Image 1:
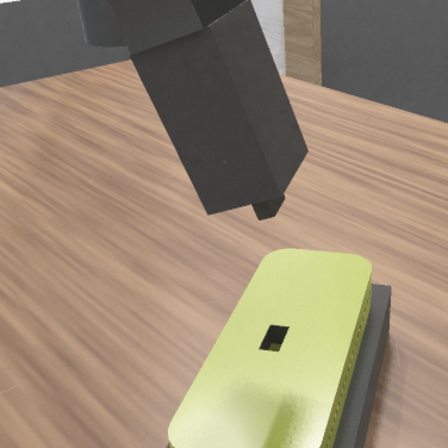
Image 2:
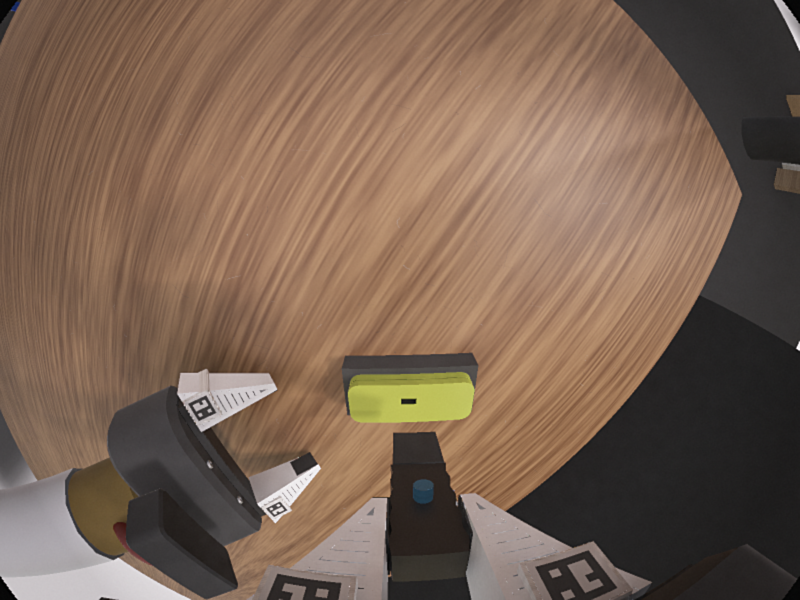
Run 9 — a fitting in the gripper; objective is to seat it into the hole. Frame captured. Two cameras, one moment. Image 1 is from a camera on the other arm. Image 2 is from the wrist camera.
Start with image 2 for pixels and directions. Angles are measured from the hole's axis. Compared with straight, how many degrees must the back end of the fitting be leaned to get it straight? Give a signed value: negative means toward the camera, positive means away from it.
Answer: +19°

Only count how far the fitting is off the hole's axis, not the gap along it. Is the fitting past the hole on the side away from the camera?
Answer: Yes

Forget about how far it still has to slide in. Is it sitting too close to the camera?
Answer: No
